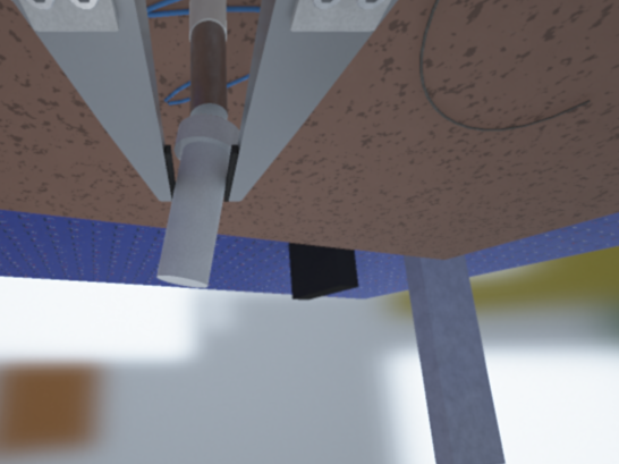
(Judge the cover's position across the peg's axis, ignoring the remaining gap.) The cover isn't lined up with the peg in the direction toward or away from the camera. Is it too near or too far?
Too near
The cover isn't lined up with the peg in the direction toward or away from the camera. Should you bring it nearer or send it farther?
Farther
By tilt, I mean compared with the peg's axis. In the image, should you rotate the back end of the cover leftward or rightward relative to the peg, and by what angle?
Rightward, 10°
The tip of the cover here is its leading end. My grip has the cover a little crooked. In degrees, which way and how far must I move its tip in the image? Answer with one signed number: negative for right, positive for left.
10°
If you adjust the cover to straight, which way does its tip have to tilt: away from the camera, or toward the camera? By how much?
Away from the camera, 4 degrees
